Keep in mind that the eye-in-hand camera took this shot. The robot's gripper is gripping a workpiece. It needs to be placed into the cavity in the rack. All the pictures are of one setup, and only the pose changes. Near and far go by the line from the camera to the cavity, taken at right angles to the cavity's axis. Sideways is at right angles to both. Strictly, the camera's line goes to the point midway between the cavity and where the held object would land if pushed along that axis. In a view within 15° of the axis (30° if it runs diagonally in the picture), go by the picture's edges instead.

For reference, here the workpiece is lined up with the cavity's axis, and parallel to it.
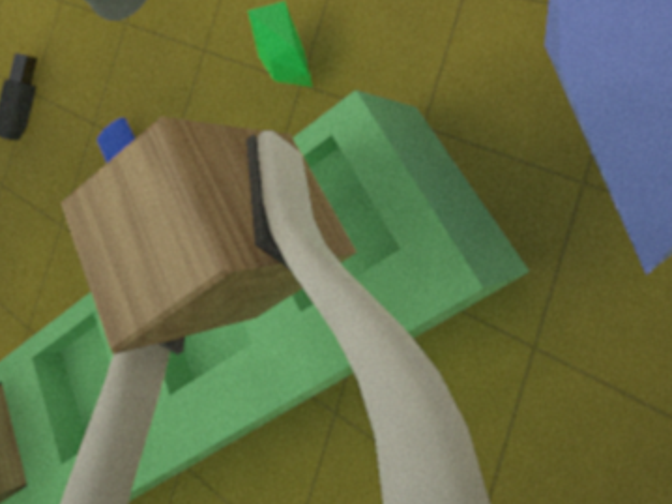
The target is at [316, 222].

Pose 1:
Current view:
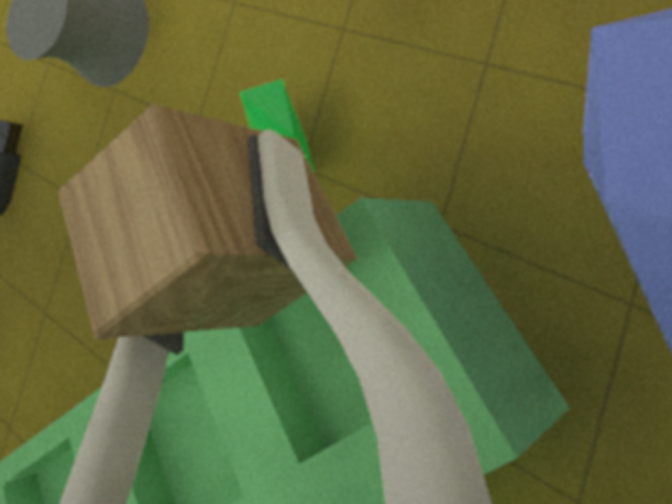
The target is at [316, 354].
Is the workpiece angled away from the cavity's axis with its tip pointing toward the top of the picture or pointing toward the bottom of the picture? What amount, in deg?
down, 4 degrees
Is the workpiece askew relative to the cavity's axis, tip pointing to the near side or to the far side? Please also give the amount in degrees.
near side, 3 degrees
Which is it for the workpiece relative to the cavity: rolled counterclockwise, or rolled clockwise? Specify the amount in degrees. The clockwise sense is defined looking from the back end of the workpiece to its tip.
clockwise, 1 degree
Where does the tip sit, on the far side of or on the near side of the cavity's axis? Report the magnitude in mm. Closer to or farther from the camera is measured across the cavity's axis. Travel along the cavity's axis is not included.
far side, 1.1 mm

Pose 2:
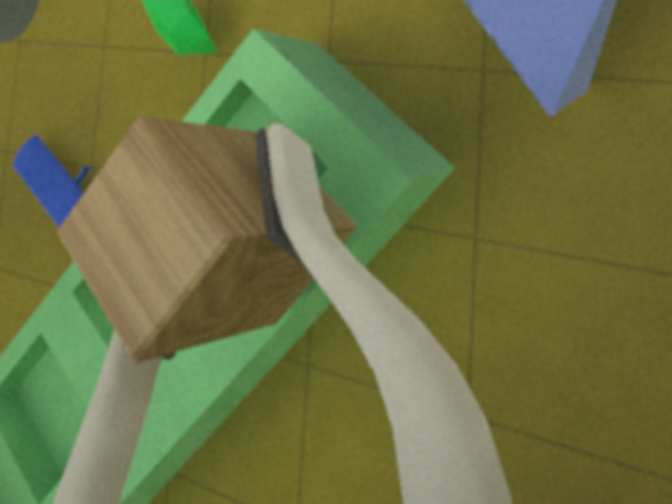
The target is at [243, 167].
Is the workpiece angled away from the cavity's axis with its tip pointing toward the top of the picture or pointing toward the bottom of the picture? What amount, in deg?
down, 6 degrees
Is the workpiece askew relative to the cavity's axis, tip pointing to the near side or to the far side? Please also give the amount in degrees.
near side, 4 degrees
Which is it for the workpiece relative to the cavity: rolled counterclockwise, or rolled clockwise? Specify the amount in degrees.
counterclockwise, 2 degrees
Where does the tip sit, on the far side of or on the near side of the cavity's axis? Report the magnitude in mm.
near side, 7.7 mm

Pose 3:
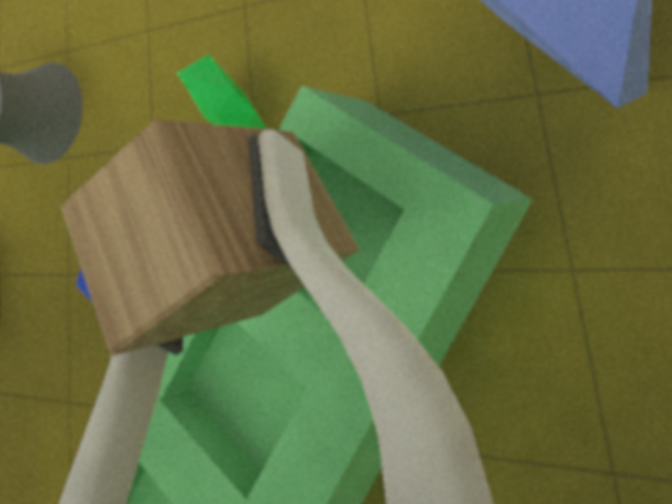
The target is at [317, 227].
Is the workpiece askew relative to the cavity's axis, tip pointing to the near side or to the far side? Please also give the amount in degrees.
near side, 4 degrees
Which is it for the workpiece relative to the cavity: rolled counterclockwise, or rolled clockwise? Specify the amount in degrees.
clockwise, 26 degrees
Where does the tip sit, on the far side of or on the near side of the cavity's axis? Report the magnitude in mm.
far side, 2.6 mm

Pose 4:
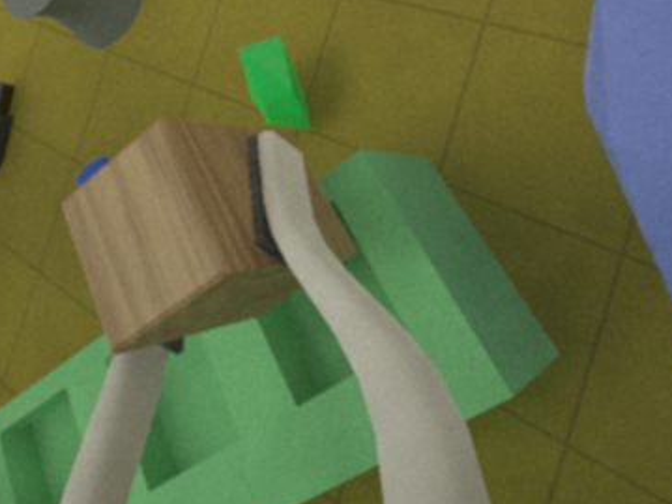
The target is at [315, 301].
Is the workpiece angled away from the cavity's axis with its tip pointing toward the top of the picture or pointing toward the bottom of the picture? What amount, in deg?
0 degrees
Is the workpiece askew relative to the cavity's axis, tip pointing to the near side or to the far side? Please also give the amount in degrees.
0 degrees
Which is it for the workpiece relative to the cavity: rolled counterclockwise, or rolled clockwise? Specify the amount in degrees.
0 degrees
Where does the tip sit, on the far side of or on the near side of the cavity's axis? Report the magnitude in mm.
far side, 5.3 mm

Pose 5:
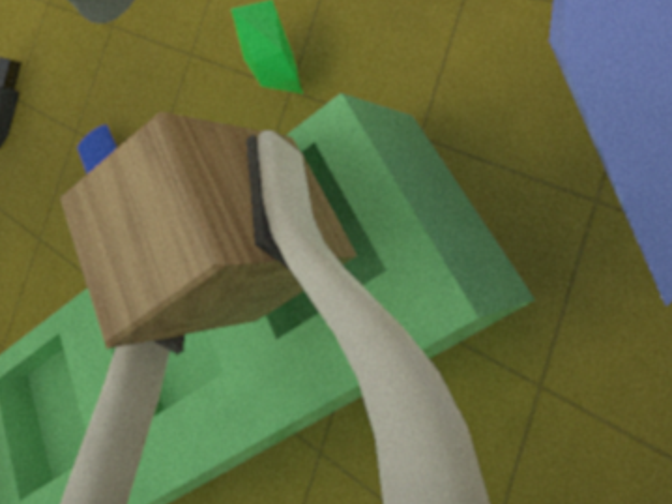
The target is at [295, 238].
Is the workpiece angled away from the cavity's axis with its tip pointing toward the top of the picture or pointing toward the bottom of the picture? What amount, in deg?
0 degrees
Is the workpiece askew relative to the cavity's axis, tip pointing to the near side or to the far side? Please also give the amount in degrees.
0 degrees
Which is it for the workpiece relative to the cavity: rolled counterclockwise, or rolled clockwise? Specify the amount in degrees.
0 degrees
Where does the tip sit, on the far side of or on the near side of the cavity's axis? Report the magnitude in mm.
far side, 3.4 mm

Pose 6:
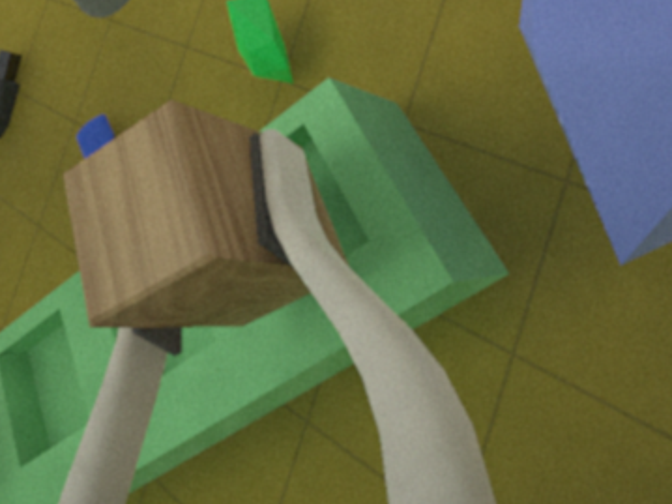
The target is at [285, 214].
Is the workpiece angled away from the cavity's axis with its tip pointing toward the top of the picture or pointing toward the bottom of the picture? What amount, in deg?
down, 5 degrees
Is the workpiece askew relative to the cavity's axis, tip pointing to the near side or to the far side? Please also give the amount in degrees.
near side, 1 degree
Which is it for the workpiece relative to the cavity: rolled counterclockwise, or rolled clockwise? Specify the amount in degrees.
clockwise, 5 degrees
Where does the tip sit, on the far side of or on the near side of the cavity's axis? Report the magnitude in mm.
near side, 2.6 mm

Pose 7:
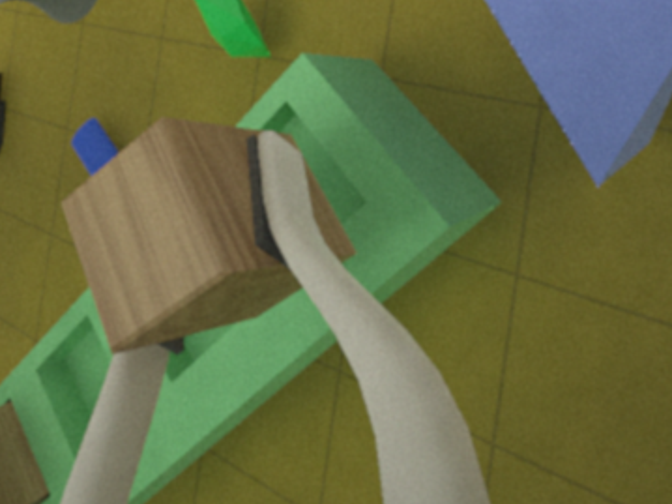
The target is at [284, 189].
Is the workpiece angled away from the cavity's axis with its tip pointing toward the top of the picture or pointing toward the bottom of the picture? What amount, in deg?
down, 6 degrees
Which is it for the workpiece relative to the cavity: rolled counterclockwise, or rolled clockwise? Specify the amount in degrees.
clockwise, 7 degrees
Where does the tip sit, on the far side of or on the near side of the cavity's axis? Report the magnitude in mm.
near side, 3.8 mm
